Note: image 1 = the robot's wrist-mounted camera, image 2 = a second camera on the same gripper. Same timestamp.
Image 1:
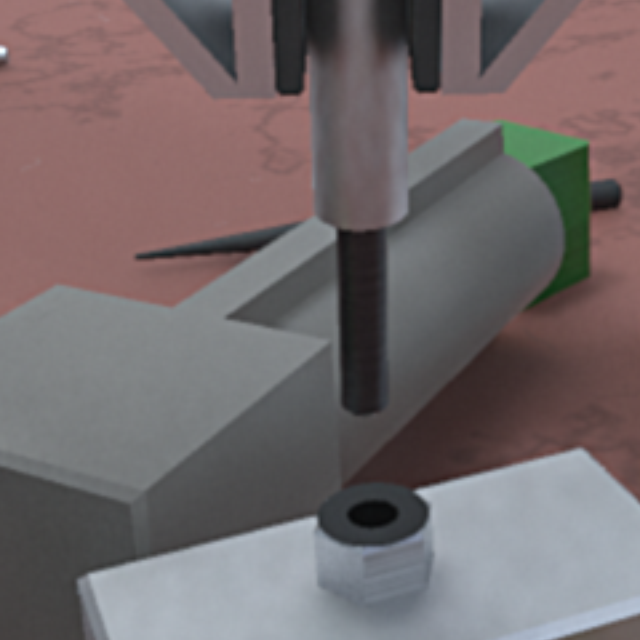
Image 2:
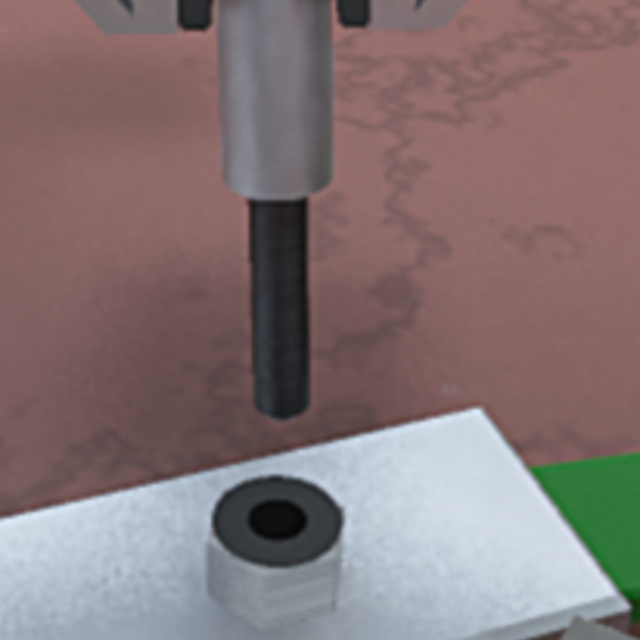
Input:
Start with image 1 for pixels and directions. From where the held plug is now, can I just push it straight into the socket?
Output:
Not yet. Swing the held plug's top 2° left and 5° away from the camera, pivoting on its bottom. Then slide it straight in.
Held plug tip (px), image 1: (364, 407)
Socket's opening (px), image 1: (373, 514)
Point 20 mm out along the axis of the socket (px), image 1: (359, 296)
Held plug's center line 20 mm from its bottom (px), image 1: (360, 185)
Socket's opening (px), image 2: (277, 520)
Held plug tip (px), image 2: (282, 409)
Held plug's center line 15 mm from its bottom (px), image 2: (278, 216)
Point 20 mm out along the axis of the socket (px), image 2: (283, 290)
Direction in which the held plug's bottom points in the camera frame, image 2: [0.02, 0.92, 0.40]
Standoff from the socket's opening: 1.0 cm
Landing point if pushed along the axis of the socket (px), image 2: (279, 520)
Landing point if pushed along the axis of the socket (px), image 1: (371, 514)
